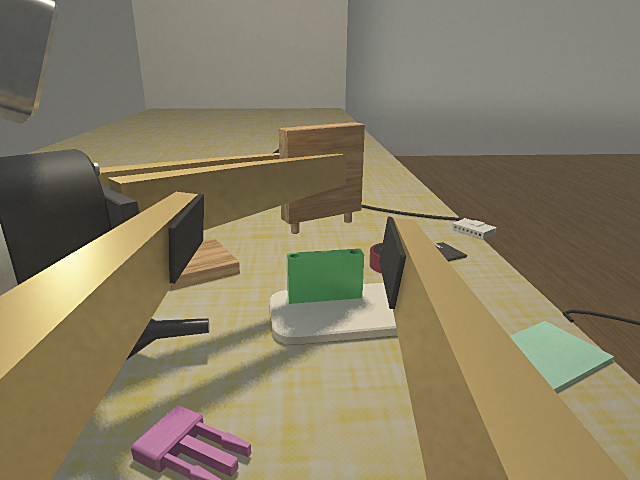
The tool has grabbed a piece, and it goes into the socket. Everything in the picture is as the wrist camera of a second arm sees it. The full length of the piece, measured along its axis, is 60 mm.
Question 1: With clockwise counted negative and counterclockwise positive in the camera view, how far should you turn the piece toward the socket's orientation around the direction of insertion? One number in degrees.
-21°

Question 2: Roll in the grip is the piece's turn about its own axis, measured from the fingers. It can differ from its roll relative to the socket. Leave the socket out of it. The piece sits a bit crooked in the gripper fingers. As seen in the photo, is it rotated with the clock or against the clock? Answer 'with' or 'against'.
with

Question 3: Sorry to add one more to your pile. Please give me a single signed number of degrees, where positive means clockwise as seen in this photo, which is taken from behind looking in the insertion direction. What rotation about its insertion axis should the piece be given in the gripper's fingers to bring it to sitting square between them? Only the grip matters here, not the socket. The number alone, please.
-8

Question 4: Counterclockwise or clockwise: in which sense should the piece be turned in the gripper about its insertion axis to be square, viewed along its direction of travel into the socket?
Counterclockwise

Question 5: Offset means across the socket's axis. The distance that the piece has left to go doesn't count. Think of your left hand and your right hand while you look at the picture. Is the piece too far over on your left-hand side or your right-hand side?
It's too far over on the left-hand side.

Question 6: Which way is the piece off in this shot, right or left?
It's off to the left.

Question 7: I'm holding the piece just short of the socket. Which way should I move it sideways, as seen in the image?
Right.
